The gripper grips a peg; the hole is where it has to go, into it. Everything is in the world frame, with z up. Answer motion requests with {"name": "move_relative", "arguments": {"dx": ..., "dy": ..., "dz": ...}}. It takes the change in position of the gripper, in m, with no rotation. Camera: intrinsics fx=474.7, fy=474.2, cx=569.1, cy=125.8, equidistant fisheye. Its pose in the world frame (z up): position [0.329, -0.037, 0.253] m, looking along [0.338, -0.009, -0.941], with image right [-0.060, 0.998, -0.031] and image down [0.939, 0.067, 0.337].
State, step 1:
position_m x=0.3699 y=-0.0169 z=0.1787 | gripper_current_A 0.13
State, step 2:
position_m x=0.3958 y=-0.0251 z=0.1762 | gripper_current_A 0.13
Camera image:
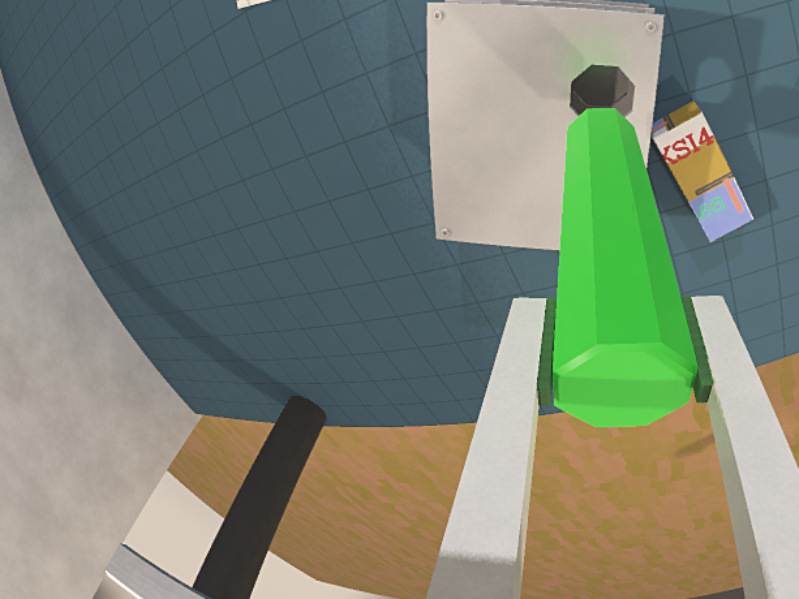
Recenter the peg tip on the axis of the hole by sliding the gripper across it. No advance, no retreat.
{"name": "move_relative", "arguments": {"dx": -0.0092, "dy": 0.0008, "dz": 0.0000}}
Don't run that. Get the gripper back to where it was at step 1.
{"name": "move_relative", "arguments": {"dx": -0.0259, "dy": 0.0082, "dz": 0.0025}}
